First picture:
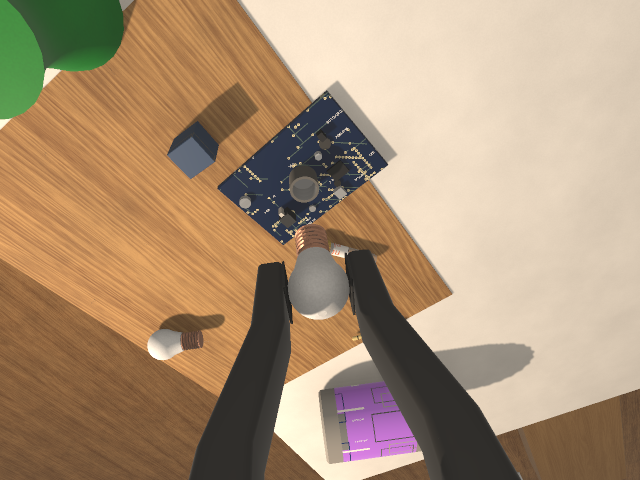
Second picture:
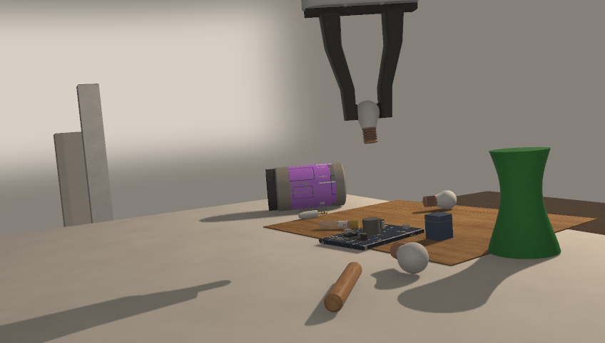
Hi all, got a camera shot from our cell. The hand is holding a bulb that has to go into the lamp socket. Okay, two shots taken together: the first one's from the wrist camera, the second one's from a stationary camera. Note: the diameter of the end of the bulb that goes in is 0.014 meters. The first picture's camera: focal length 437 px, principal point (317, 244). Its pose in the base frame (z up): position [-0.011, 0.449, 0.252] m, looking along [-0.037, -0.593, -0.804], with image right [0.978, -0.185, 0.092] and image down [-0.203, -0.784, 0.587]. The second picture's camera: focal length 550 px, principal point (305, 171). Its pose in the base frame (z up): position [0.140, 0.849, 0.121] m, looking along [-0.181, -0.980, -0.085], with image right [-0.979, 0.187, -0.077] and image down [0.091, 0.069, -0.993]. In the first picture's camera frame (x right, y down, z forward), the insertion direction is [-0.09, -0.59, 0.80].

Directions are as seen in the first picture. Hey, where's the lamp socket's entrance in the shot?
(304, 189)
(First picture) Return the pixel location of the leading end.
(310, 234)
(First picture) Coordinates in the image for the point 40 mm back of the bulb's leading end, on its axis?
(322, 311)
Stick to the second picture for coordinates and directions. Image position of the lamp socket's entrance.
(370, 218)
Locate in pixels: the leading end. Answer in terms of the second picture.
(370, 142)
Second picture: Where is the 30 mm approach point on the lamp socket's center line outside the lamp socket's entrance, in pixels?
(368, 189)
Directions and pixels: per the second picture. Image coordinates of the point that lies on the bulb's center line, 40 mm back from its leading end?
(366, 101)
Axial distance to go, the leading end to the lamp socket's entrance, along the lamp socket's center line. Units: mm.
77.2 mm
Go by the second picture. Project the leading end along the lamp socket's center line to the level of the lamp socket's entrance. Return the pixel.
(376, 222)
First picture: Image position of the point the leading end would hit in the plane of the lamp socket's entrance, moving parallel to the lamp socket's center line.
(299, 157)
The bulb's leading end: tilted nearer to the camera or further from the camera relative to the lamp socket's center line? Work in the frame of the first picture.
Nearer
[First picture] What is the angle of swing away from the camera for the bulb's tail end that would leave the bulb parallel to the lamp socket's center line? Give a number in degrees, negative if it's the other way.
-10.2
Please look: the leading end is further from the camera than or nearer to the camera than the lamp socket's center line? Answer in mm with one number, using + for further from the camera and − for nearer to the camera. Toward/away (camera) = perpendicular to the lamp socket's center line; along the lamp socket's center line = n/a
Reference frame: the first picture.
-21.0
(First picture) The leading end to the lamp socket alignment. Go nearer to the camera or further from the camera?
Further
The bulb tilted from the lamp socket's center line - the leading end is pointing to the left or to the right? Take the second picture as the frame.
Right
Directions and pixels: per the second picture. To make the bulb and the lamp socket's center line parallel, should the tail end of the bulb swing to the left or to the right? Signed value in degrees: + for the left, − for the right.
-2.7
